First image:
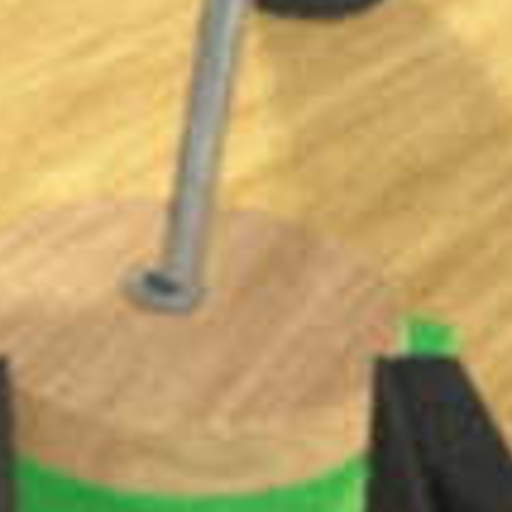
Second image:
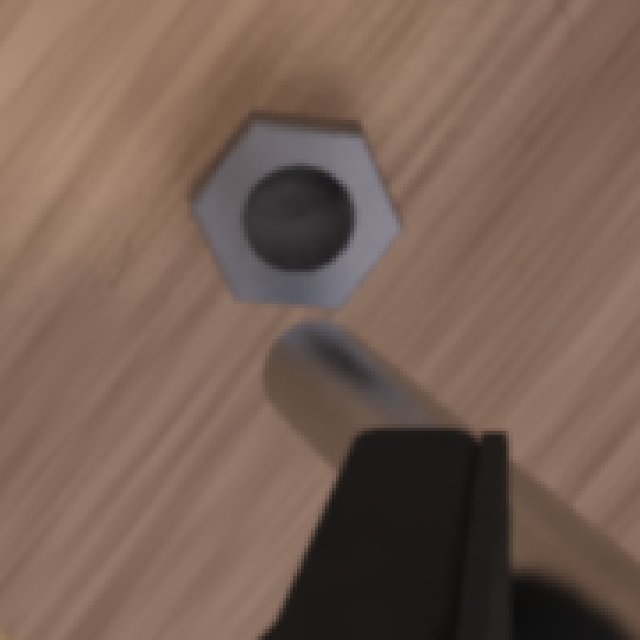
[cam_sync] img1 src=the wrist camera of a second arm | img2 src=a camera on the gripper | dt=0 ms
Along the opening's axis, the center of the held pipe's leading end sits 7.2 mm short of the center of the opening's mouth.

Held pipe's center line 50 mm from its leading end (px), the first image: (222, 32)
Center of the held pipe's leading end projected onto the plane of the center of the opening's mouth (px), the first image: (177, 308)
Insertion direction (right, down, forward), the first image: [-0.08, 0.81, 0.58]
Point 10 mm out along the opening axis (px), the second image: (312, 260)
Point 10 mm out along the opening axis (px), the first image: (168, 240)
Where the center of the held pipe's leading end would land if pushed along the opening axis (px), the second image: (307, 342)
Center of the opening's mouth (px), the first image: (164, 282)

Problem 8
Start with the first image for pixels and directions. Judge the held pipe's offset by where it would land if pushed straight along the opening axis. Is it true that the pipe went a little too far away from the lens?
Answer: No

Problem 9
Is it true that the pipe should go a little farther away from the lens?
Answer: Yes
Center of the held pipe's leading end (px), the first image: (180, 278)

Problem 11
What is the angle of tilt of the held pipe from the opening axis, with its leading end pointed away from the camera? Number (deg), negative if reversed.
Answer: -11
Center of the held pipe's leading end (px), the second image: (317, 374)

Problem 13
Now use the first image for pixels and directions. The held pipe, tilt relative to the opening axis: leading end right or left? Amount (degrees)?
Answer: Left, 4 deg
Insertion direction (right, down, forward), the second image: [-0.22, -0.46, 0.86]

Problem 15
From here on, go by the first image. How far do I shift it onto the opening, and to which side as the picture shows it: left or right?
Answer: 3.2 mm to the left

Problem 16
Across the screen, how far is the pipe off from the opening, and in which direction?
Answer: 3.2 mm to the right
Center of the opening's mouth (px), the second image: (299, 219)
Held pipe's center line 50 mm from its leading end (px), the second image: (491, 532)
